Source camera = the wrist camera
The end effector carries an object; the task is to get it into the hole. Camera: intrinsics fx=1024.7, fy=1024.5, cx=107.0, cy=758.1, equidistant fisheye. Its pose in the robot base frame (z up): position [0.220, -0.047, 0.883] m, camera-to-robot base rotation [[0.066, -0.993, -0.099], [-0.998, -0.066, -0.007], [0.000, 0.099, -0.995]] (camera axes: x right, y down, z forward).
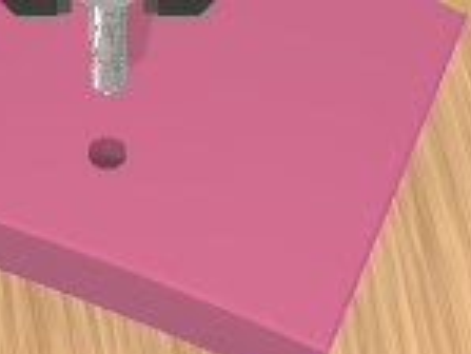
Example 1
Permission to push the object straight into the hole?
Yes. It's lined up and straight, so push it straight in.
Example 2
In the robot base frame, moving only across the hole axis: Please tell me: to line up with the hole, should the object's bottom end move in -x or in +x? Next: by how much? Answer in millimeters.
+x, 0.1 mm
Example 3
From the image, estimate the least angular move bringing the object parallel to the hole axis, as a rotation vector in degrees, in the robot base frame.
[0, 0, 0]
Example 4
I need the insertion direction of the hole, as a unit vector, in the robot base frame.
[0.00, 0.00, -1.00]
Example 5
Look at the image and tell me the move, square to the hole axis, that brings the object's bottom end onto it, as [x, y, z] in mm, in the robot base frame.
[0.1, 0.0, 0.0]
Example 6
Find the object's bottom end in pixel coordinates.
(107, 80)
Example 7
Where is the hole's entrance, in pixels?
(107, 152)
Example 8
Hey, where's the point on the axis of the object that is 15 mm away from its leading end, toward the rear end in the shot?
(107, 11)
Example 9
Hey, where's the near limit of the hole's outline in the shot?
(107, 169)
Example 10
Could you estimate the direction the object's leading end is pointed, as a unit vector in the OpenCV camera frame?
[0.00, -0.10, 1.00]
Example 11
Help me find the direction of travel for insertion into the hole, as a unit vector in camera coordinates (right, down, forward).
[0.00, -0.10, 1.00]
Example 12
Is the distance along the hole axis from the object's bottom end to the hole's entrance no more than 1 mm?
No
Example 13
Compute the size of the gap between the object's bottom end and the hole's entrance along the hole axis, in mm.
19.6 mm
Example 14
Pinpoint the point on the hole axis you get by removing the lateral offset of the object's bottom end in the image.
(107, 80)
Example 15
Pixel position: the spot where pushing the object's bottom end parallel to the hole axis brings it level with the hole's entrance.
(107, 153)
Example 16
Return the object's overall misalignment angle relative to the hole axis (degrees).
0°
